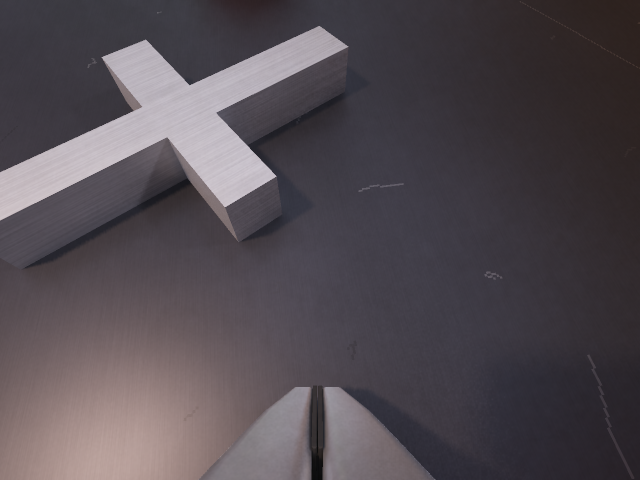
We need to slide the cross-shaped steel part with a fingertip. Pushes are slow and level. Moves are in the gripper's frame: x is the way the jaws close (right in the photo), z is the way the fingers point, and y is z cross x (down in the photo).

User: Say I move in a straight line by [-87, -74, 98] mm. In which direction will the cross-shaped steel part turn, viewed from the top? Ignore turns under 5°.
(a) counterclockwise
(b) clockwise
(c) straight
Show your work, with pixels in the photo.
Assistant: The push goes from [317, 411] to [110, 87].
In the photo, it goes mostly up.
The center of mass is at [188, 132]. Projected to the push's height, it's at [191, 138].
The push's line passes left of the center of mass.
Pushing up, left of the center of mass, turns it clockwise.
Answer: b

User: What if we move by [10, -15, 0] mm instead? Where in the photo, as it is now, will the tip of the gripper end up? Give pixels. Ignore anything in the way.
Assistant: [360, 366]

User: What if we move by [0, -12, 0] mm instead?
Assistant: [317, 375]

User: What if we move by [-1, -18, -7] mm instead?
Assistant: [313, 376]

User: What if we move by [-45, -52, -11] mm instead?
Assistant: [43, 235]
